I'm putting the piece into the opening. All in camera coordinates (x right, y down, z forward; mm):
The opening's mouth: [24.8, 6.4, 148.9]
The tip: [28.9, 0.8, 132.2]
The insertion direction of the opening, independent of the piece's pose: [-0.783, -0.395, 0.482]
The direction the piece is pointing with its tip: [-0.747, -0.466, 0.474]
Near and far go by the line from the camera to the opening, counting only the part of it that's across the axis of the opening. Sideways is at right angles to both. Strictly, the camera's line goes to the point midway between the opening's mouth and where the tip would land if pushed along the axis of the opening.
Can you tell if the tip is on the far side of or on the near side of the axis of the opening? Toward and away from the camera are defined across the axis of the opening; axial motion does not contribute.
Near side
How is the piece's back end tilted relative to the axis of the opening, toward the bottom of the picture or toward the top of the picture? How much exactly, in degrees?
5° down
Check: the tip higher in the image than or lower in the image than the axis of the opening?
Higher
